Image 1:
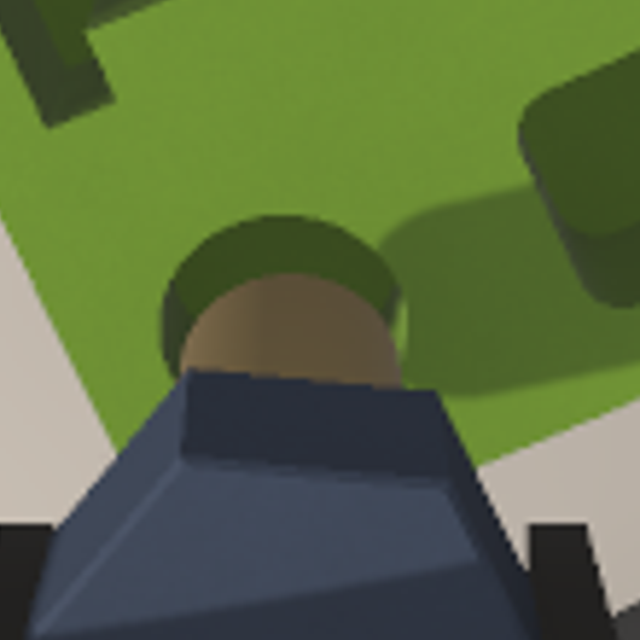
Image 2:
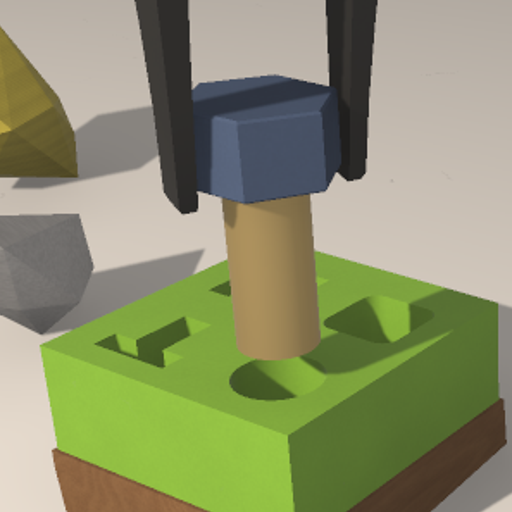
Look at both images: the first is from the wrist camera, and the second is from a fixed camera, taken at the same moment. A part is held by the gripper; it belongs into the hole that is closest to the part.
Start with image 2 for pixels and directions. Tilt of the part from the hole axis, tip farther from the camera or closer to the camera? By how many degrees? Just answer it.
0.0 degrees
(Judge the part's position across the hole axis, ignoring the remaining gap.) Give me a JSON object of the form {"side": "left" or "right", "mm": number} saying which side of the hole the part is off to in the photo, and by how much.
{"side": "right", "mm": 0.7}
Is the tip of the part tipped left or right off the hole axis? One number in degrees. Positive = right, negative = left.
0.0
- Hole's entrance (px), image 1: [283, 329]
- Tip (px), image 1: [290, 374]
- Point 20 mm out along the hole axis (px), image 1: [282, 419]
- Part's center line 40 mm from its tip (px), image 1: [290, 589]
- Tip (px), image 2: [279, 341]
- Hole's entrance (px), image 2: [278, 377]
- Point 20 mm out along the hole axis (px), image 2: [270, 290]
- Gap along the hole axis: 8.6 mm
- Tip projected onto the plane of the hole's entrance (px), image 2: [282, 377]
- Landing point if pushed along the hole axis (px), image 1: [290, 337]
